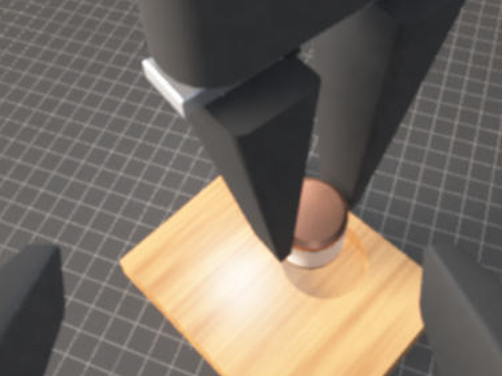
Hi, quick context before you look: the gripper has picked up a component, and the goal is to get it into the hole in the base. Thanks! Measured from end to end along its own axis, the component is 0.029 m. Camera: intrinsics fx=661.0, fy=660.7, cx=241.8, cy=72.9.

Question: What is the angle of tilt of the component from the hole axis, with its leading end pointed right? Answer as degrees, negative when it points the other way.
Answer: -1
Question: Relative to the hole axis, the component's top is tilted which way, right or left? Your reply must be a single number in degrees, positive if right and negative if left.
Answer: 1
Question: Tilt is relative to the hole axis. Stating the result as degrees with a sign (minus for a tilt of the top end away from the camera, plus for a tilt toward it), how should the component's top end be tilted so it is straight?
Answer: -10°
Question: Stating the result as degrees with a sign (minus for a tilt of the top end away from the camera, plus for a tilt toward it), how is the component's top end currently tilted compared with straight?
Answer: +10°
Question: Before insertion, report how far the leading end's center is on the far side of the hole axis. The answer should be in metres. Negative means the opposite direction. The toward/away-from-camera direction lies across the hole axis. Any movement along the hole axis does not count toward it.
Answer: 0.0039
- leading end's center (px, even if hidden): [309, 236]
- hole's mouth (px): [323, 257]
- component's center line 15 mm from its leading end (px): [310, 223]
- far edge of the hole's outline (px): [325, 219]
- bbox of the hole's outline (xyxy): [281, 219, 367, 298]
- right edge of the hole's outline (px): [367, 261]
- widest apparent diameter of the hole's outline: 87 px
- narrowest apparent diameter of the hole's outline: 79 px
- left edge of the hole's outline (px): [280, 253]
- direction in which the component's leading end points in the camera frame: [0.06, 0.54, 0.84]
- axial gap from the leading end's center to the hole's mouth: 0.0089 m
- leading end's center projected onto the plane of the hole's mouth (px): [308, 247]
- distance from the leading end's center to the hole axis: 0.0073 m
